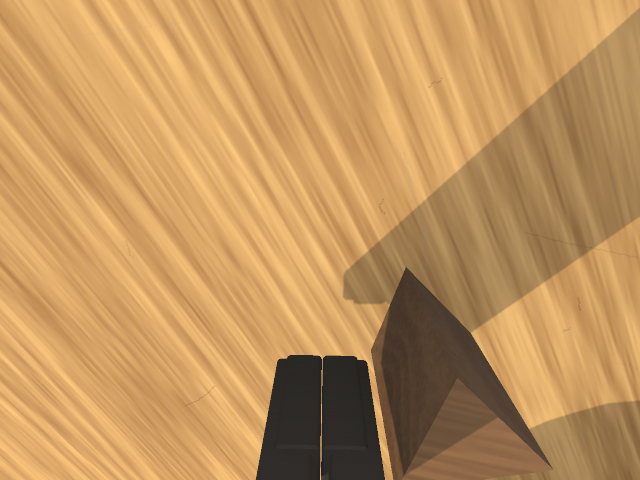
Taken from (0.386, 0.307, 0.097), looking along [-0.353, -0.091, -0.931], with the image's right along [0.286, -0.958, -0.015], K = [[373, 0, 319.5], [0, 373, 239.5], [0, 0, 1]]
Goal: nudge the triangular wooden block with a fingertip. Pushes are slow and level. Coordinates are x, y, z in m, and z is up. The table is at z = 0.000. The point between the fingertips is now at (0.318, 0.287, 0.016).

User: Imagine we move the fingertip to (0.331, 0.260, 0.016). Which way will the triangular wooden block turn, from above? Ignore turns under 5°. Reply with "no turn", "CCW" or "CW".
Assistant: CCW

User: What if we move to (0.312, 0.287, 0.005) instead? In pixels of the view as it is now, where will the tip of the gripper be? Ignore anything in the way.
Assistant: (316, 365)

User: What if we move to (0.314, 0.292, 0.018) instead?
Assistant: (300, 386)
